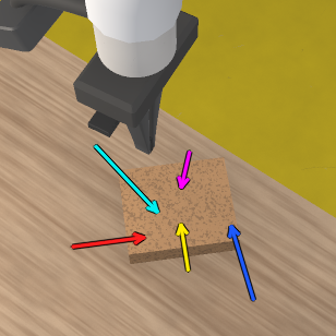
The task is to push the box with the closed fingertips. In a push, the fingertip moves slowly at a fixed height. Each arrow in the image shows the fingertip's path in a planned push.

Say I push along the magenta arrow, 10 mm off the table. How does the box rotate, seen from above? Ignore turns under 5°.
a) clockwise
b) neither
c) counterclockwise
b
